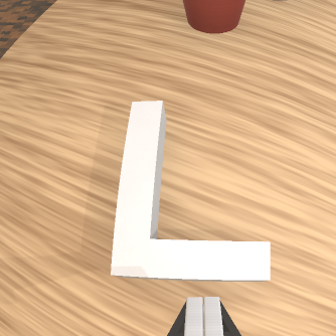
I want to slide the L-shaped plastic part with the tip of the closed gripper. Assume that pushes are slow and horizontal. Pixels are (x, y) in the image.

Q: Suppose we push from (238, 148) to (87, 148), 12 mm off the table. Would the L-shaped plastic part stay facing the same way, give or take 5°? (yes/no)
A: no
